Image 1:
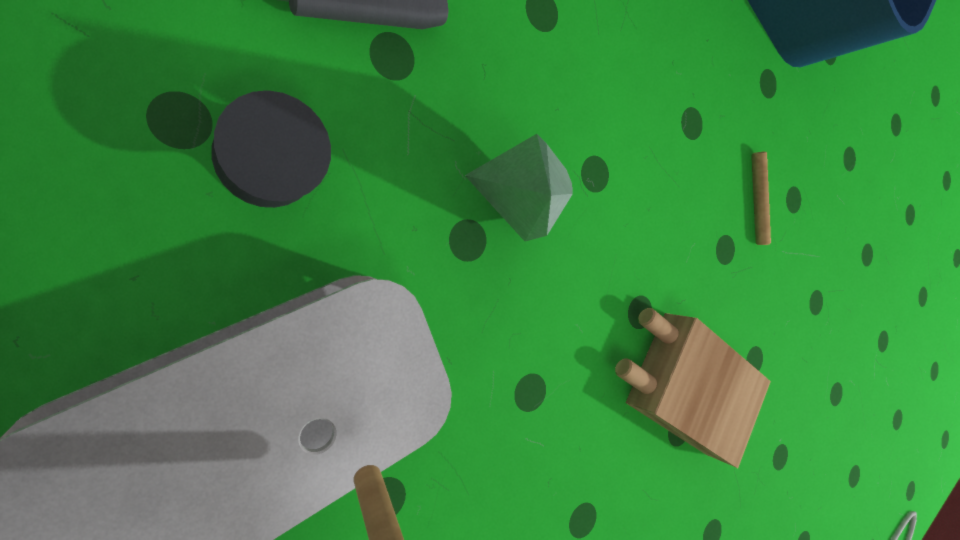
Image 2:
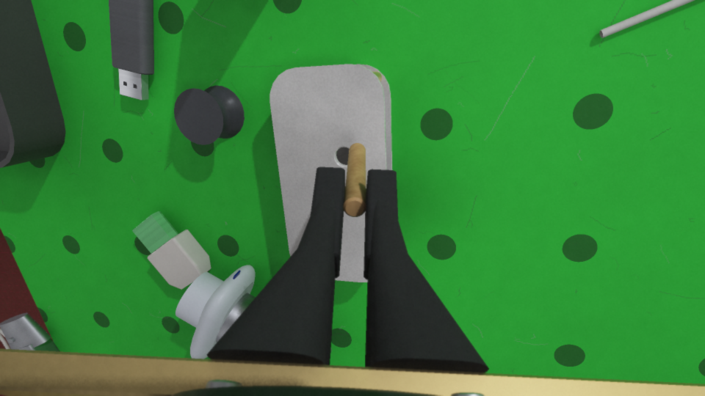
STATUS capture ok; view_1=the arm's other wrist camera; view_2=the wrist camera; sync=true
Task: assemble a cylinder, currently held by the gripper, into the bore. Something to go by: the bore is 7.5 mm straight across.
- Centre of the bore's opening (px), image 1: (317, 436)
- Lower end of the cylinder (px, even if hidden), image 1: (366, 474)
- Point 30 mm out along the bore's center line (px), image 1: (351, 496)
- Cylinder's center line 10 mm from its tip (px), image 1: (376, 508)
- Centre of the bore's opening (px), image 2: (344, 156)
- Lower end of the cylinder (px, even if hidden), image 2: (357, 150)
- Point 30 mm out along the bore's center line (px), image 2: (319, 179)
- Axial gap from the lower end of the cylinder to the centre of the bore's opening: 12 mm
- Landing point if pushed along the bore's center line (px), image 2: (364, 143)
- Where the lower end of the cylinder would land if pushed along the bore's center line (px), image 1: (352, 454)

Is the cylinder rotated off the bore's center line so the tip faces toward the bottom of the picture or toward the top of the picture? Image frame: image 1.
Up

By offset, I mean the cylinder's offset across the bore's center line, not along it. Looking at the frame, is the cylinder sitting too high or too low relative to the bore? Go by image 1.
Too low

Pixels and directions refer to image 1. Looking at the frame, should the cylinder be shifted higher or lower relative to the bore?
Higher

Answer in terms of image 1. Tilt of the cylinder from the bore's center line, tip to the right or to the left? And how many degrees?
4.6 degrees right

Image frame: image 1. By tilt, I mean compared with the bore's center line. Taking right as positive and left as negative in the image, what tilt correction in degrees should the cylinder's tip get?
-4.6°

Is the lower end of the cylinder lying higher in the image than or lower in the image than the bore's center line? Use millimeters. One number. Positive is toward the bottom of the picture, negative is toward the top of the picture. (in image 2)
-6
